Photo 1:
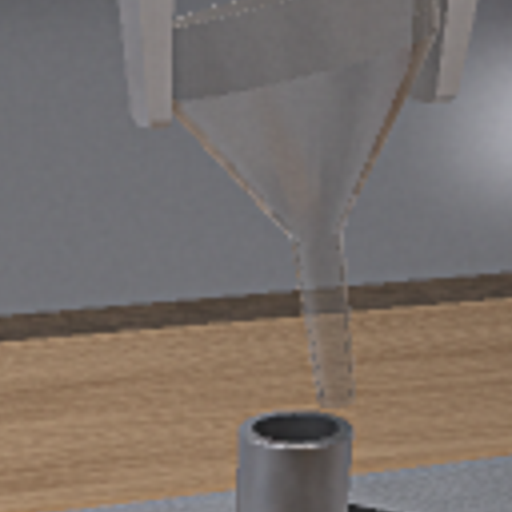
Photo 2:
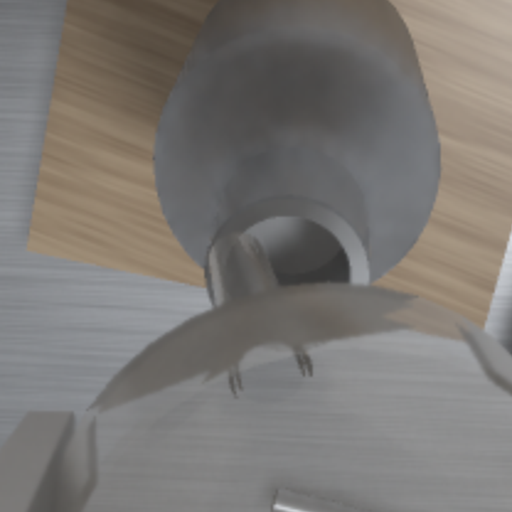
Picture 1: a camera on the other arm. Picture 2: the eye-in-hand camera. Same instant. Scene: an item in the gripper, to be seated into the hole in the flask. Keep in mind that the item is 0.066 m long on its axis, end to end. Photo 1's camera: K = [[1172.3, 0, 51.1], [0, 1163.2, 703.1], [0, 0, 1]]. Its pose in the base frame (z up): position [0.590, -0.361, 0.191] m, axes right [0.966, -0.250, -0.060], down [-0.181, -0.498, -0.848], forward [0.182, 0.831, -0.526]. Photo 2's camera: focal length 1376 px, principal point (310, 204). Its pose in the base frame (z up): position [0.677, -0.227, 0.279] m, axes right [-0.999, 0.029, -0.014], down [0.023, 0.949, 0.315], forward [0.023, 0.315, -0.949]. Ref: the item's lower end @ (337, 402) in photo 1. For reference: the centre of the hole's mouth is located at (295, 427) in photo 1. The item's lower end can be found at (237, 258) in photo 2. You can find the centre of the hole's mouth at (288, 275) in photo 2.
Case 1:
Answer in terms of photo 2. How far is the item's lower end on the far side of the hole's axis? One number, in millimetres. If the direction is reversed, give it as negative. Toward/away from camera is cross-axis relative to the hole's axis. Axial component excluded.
-3.4

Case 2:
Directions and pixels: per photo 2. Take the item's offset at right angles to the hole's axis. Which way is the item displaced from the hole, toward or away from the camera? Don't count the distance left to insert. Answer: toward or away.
toward

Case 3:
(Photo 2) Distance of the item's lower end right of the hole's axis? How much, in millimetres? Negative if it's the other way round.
-6.5

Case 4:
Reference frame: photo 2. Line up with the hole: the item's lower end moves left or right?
right

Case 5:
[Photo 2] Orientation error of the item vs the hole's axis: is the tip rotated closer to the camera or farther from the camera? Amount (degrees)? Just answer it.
1 degree closer

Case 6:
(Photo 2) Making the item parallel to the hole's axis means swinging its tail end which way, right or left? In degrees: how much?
10 degrees left

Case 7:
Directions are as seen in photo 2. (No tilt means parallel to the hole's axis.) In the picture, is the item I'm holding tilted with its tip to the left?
Yes
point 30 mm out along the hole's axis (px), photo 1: (304, 260)
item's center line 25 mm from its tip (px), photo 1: (320, 264)
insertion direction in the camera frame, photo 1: [0.06, 0.85, 0.53]
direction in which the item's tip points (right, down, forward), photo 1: [0.24, 0.83, 0.51]
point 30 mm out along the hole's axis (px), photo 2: (279, 378)
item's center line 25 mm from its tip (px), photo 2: (264, 351)
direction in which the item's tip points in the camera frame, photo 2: [-0.16, -0.35, 0.92]
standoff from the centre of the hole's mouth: 5.3 mm
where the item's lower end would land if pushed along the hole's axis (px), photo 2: (240, 244)
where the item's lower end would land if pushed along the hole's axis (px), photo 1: (335, 430)
